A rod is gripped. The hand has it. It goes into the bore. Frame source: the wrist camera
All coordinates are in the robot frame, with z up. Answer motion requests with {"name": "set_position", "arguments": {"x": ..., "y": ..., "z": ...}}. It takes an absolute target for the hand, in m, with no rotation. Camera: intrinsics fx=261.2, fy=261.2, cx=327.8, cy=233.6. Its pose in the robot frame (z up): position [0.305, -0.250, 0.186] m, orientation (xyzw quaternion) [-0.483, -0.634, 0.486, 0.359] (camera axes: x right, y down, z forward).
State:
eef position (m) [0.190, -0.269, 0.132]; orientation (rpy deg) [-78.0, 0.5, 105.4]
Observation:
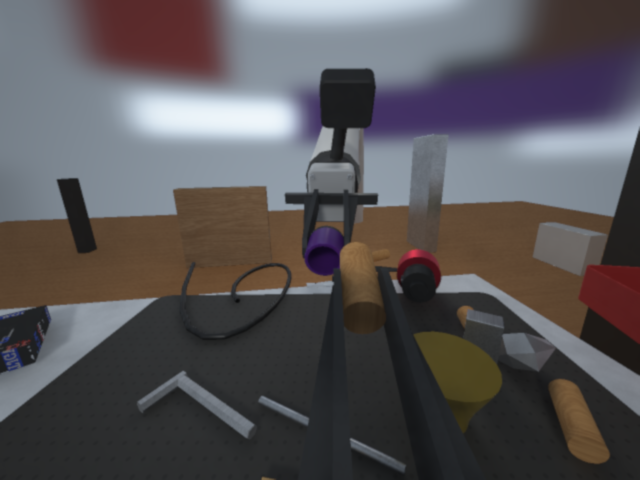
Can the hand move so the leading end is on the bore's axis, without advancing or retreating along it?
{"name": "set_position", "arguments": {"x": 0.192, "y": -0.288, "z": 0.126}}
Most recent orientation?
[-78.0, 0.5, 105.4]
